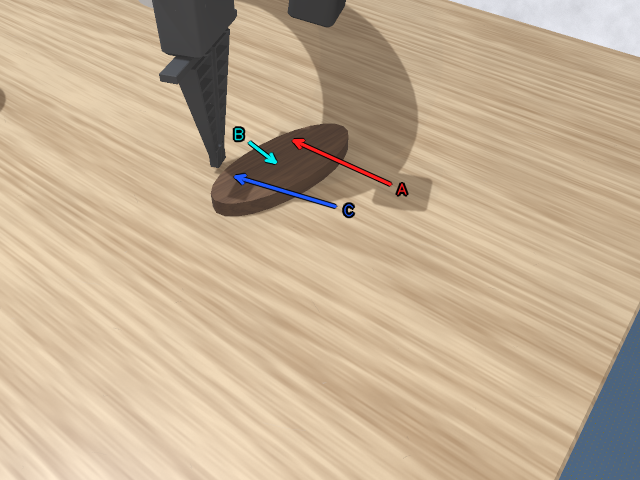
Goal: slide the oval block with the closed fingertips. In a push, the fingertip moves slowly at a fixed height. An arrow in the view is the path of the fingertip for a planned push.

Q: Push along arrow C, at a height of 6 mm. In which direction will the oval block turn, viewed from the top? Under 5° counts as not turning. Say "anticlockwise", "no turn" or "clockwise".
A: clockwise
